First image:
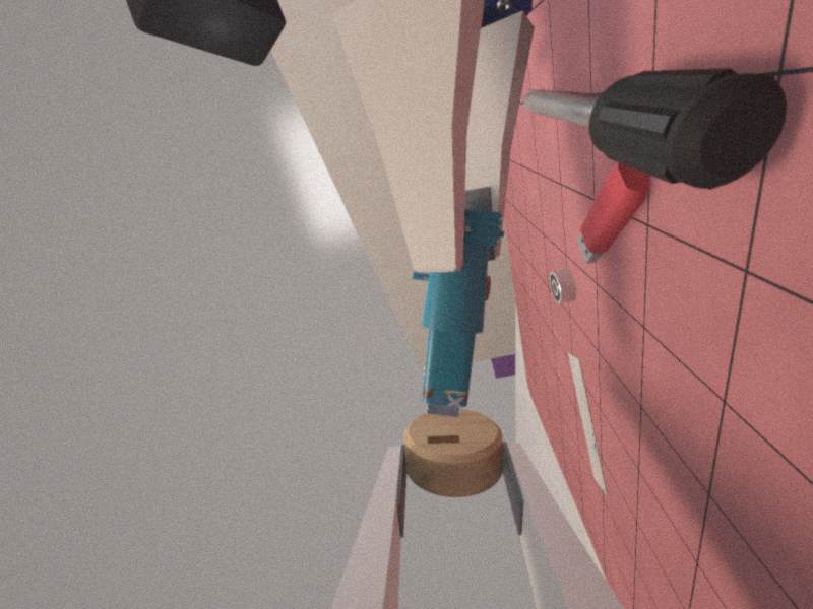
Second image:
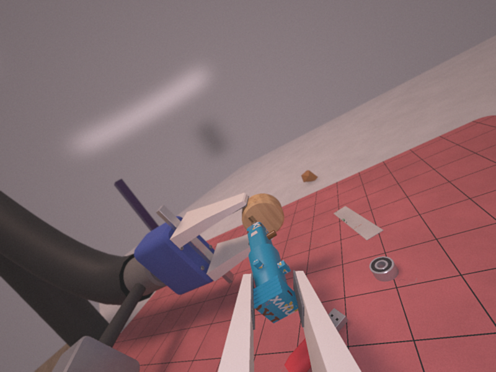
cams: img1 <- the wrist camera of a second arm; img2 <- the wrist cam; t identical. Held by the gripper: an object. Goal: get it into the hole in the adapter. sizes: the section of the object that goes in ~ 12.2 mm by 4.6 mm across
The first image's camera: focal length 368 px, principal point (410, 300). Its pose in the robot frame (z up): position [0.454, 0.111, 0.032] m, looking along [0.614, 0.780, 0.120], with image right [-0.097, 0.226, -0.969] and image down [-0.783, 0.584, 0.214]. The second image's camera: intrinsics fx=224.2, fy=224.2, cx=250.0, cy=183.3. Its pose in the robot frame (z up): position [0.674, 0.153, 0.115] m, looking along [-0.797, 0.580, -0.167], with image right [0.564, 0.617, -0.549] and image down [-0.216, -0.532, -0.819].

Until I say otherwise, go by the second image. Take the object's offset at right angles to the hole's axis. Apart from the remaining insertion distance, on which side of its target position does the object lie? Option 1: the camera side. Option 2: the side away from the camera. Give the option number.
1
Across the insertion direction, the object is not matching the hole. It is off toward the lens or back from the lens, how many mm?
Toward the lens, 1.0 mm.
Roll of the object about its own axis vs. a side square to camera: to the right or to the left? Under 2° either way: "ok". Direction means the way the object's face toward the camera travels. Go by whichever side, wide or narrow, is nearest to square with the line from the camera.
left
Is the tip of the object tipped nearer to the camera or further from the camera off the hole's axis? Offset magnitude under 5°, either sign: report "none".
nearer
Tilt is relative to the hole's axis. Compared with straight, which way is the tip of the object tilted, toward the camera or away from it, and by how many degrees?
Toward the camera, 6°
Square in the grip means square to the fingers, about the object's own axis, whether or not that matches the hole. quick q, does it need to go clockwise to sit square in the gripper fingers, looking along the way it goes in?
yes
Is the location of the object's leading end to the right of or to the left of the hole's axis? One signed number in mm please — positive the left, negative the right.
-1.8
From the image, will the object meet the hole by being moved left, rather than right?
Yes
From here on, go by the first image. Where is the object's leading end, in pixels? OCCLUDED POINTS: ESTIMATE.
(442, 413)
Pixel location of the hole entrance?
(443, 439)
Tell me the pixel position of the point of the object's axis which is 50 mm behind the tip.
(456, 288)
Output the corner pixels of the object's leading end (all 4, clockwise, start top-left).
(428, 409), (456, 412), (457, 417), (427, 414)
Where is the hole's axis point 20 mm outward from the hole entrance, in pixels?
(441, 392)
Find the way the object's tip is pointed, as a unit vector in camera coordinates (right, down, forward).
[-0.09, 0.99, 0.15]
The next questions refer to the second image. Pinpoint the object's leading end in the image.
(256, 226)
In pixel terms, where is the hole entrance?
(254, 221)
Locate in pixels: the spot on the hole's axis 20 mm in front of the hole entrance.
(255, 233)
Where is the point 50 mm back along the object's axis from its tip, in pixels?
(267, 271)
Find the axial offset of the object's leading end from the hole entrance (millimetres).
10.1 mm
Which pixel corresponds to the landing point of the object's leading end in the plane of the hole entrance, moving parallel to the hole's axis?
(255, 220)
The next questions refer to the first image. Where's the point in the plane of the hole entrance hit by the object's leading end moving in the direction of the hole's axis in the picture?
(443, 436)
